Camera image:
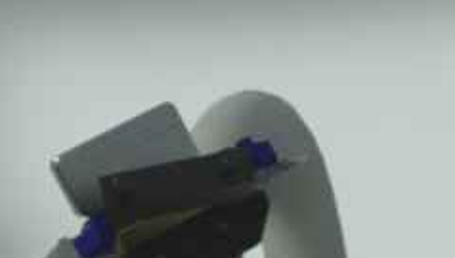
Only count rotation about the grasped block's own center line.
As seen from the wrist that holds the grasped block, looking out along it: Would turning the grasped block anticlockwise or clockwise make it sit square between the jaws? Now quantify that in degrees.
16 deg clockwise

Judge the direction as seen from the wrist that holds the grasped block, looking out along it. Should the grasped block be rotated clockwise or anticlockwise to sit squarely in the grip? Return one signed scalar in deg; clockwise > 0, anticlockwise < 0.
16

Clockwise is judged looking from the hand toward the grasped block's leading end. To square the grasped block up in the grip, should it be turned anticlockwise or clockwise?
Clockwise
